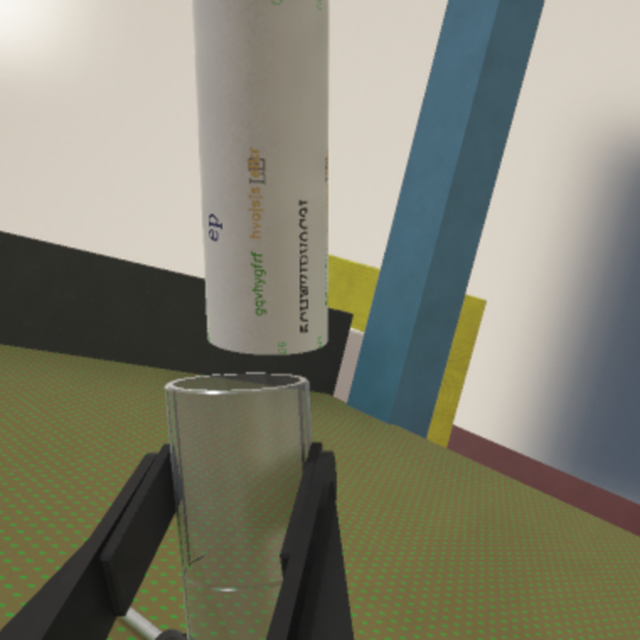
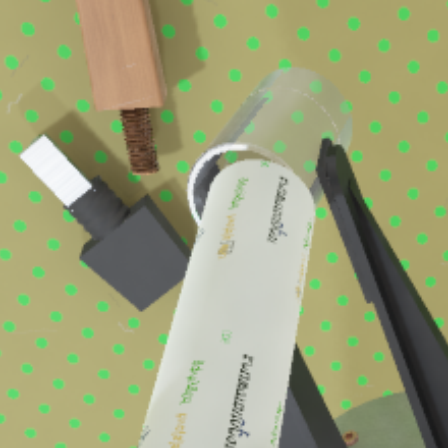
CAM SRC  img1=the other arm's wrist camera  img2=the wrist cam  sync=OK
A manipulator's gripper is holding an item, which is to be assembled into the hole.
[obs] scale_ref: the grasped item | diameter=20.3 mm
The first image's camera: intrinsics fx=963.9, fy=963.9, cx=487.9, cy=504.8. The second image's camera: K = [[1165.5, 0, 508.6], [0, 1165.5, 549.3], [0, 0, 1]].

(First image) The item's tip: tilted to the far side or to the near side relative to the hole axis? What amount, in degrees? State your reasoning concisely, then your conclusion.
If it were straight, the item would be seen about 85° from end-on
It's seen about 74° from end-on
Its back end leans 85 - 74 = 11° to the near side, so its tip points to the far side
Answer: 11° to the far side

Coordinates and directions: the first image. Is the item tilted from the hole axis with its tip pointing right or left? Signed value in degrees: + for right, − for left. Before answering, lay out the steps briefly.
Tip at [268, 338]
30 mm back along its center line: [264, 155]
If it were straight, that would be at [257, 154]
The difference has a component of 6.8 px right
At about 6.3 px/mm, that's 6.8 / 6.3 = 1.1 mm
Its back end leans asin(1.1 / 30) = 2° that way, so its tip points left
Answer: -2

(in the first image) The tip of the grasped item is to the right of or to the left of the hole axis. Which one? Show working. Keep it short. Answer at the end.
Tip at [268, 338], hole at [237, 381]
Gap along the axis ≈ 7.3 mm
Pushed straight in, it lands at [271, 380]
Its miss has a component of 33.5 px right
Scale that way ≈ 5.89 px/mm
Offset = 33.5 / 5.89 = 5.7 mm
Answer: right
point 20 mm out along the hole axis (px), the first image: [229, 263]
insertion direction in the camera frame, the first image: [0.00, 0.97, 0.26]
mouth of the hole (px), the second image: [246, 203]
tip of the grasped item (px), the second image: [262, 208]
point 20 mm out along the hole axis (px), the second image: [219, 245]
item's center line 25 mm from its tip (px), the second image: [245, 284]
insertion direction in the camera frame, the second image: [0.08, -0.62, 0.78]
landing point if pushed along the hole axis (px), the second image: [271, 193]

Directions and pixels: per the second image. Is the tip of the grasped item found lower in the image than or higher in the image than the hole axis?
higher
